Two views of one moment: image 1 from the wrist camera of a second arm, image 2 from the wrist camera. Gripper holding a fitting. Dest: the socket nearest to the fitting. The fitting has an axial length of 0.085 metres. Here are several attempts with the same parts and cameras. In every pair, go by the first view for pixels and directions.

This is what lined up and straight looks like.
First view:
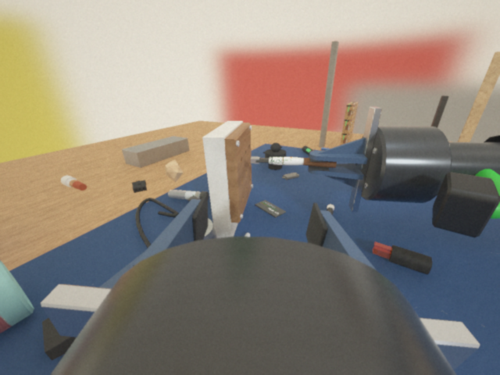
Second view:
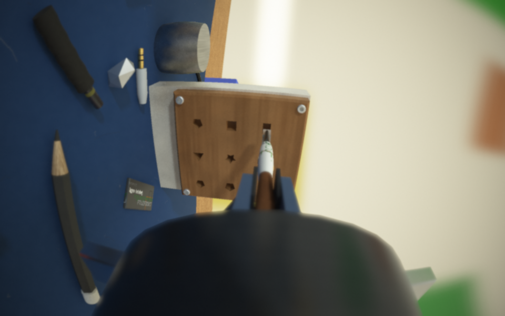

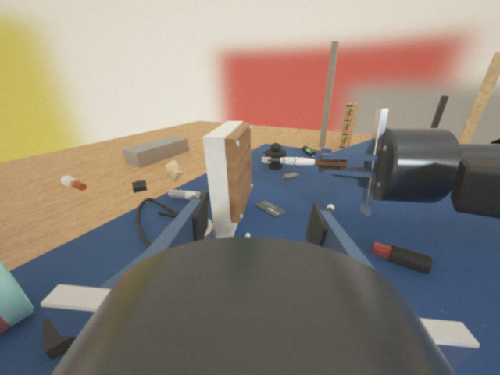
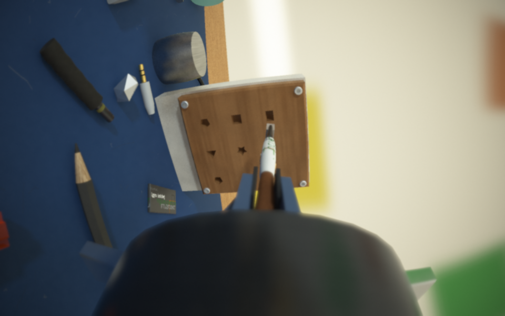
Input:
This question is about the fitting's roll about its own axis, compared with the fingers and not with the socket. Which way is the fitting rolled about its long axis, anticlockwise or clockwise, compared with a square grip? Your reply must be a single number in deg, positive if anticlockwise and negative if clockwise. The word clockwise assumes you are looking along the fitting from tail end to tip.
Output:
0
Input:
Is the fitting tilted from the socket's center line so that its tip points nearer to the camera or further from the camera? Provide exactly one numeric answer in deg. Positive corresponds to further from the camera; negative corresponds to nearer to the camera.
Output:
-4
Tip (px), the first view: [261, 159]
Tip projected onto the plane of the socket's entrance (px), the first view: [241, 159]

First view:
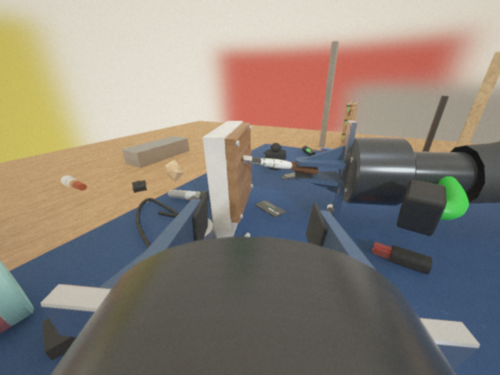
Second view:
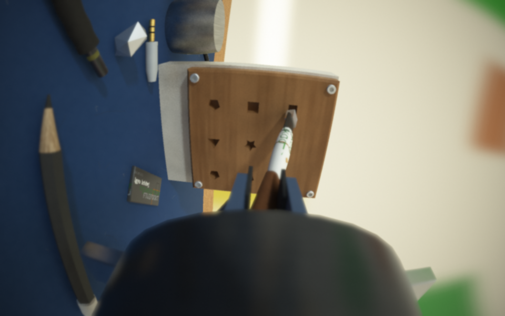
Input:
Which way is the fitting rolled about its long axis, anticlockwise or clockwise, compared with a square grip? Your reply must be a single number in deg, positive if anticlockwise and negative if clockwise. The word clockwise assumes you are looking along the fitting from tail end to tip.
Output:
21
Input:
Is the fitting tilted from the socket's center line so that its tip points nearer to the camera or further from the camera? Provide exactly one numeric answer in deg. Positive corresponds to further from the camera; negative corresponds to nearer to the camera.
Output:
-19
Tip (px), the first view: [243, 159]
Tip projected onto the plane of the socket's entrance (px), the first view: [241, 159]

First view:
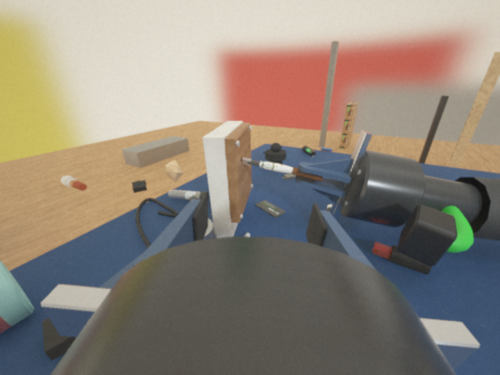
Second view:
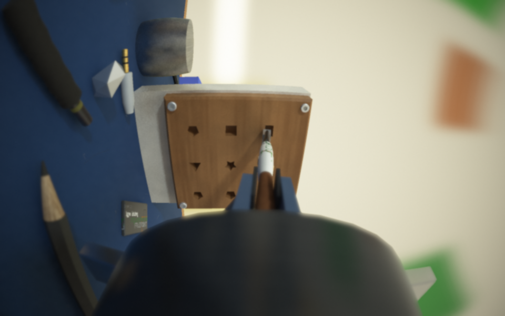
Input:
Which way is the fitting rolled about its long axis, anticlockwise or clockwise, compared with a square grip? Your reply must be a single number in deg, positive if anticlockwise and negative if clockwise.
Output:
-1
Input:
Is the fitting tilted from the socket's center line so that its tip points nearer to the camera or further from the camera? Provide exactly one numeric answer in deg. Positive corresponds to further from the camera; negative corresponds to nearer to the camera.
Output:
-3
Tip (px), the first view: [242, 160]
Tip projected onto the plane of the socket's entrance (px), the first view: [241, 160]

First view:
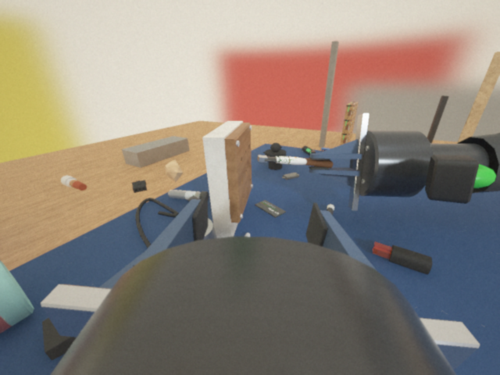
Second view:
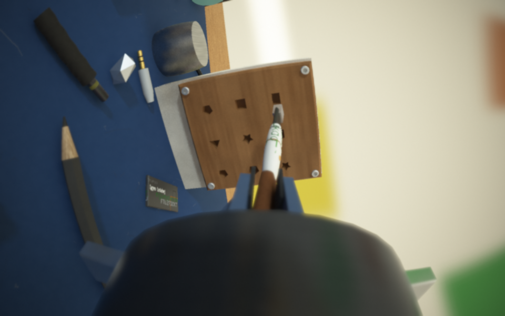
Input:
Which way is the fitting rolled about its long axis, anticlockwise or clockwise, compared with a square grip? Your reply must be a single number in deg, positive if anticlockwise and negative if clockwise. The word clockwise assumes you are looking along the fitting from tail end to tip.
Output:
16
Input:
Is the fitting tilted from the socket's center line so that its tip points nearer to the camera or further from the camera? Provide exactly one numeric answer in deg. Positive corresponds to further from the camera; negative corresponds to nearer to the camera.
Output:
-21
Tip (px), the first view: [258, 158]
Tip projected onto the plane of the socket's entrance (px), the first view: [242, 157]

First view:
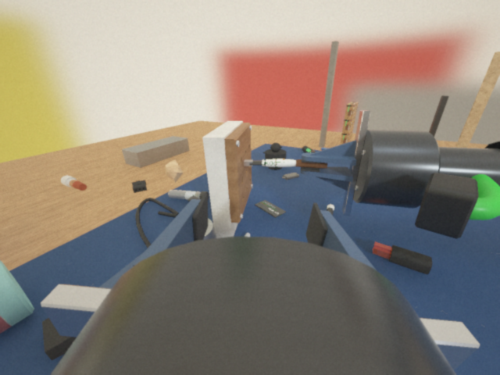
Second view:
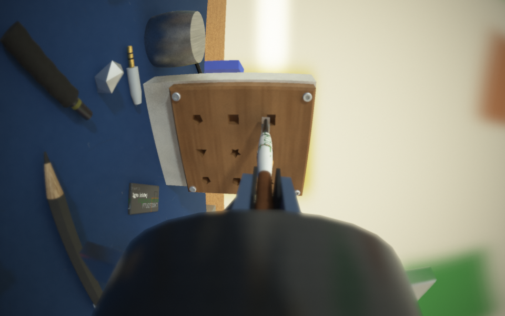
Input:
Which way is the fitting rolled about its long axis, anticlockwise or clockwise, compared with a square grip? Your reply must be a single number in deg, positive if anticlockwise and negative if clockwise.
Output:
2
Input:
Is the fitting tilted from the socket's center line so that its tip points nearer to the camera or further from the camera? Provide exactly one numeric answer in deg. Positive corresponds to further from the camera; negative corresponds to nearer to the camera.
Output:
-3
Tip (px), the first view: [244, 162]
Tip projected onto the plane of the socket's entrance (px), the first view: [241, 162]
